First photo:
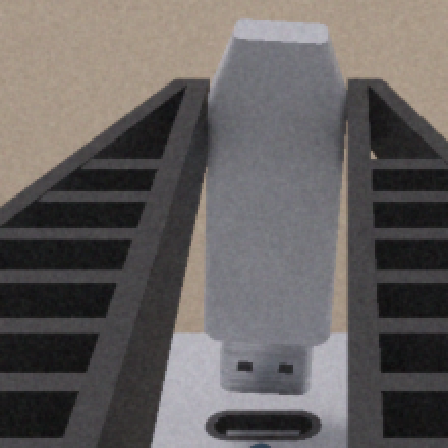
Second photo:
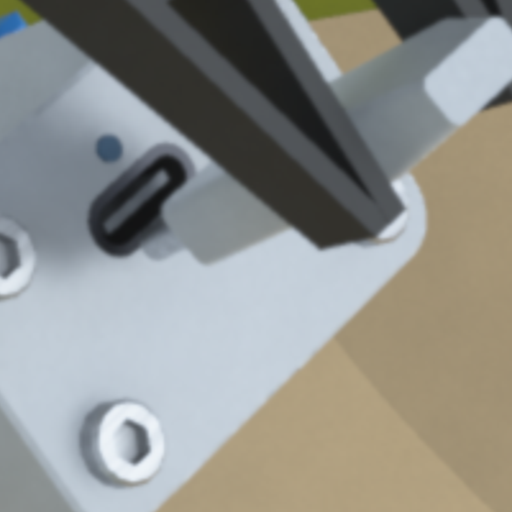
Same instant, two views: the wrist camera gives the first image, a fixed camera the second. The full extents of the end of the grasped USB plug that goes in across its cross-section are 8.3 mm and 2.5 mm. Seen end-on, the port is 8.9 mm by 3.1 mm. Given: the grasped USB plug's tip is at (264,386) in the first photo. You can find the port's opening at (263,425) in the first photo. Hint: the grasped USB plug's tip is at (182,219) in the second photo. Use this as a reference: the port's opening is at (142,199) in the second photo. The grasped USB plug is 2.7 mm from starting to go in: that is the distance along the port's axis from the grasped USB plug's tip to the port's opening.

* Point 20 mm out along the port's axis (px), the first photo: (257,226)
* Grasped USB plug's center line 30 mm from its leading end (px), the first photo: (278,101)
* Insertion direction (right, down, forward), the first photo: [0.00, 0.92, 0.38]
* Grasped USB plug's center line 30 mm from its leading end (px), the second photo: (418,100)
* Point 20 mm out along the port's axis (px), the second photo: (326,148)
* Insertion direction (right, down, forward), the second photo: [-0.41, 0.17, 0.90]
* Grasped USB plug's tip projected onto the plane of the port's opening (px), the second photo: (158,225)
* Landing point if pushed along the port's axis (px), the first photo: (265,412)
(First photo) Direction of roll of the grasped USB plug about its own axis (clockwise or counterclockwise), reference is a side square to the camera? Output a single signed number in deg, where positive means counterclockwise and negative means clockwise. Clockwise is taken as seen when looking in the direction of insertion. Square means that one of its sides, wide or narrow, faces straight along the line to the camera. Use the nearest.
-1
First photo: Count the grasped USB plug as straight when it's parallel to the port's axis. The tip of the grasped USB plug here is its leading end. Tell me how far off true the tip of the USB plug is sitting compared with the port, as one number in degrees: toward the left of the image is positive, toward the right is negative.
3°
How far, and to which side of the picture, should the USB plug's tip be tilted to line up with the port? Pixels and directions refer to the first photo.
3° to the right
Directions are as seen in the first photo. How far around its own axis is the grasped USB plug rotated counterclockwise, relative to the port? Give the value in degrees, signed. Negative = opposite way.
0
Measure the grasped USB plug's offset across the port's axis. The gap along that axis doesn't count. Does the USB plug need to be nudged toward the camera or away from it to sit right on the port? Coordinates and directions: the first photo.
Toward it
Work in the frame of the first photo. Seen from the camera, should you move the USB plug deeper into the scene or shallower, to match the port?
Shallower
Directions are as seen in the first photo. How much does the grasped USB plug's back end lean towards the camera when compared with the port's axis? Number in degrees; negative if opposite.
9
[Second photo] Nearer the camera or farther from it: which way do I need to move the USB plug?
Nearer the camera.
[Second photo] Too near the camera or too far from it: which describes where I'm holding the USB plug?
Too far from it.
